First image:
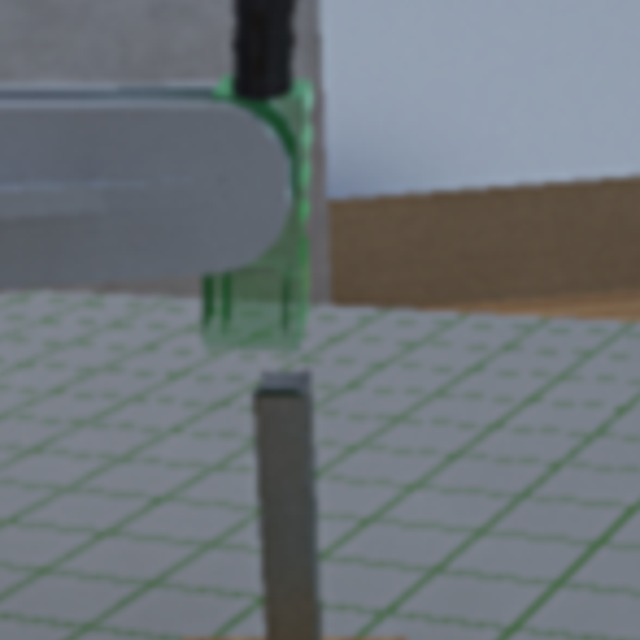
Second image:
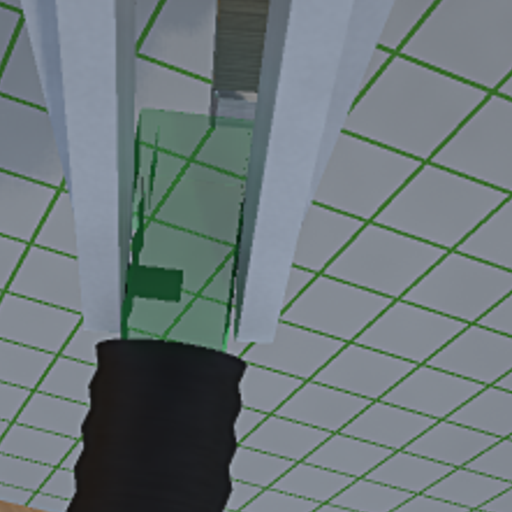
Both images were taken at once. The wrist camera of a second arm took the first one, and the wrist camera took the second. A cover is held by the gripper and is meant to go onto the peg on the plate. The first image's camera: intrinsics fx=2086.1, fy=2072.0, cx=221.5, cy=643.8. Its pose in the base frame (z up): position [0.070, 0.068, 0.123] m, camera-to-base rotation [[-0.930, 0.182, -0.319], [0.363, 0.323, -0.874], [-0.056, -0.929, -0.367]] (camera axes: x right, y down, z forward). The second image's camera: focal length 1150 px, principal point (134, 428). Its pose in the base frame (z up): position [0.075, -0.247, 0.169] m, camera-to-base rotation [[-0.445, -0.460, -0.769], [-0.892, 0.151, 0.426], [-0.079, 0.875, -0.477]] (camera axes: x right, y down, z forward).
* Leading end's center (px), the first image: (255, 331)
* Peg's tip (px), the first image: (282, 379)
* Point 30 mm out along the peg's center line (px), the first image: (272, 165)
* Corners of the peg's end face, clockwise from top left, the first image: (262, 370), (310, 369), (303, 389), (253, 390)
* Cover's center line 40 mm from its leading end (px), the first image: (264, 32)
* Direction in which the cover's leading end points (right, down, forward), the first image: [-0.02, 0.90, 0.43]
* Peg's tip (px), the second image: (250, 115)
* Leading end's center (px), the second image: (202, 144)
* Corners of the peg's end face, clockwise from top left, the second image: (214, 94), (293, 101), (286, 135), (209, 128)
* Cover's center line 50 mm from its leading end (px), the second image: (152, 480)
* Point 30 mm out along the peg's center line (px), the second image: (243, 286)
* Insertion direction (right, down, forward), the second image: [0.08, -0.88, 0.48]
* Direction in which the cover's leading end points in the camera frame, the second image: [0.14, -0.91, 0.40]
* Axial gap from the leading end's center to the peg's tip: 8.7 mm
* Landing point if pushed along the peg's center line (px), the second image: (205, 97)
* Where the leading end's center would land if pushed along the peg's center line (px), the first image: (258, 392)

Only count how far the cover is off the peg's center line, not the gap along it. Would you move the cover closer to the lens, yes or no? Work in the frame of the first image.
No

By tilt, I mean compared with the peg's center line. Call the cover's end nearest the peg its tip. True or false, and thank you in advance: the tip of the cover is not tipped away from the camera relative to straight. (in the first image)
False

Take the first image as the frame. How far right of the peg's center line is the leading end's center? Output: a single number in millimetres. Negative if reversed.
-3.4

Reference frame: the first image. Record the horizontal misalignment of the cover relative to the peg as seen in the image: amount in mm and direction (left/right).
3.4 mm left

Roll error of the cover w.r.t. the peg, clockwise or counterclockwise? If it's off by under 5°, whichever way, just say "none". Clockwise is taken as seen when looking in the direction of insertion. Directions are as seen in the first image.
none
